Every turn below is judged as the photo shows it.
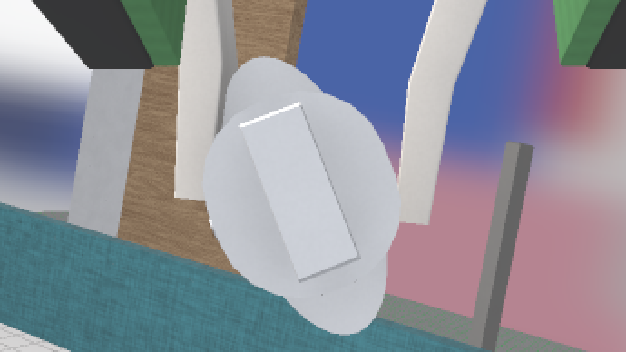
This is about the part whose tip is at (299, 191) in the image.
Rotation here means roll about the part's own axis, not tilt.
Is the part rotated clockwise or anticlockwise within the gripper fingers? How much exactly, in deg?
27 degrees anticlockwise

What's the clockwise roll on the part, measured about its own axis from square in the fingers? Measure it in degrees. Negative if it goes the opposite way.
-27
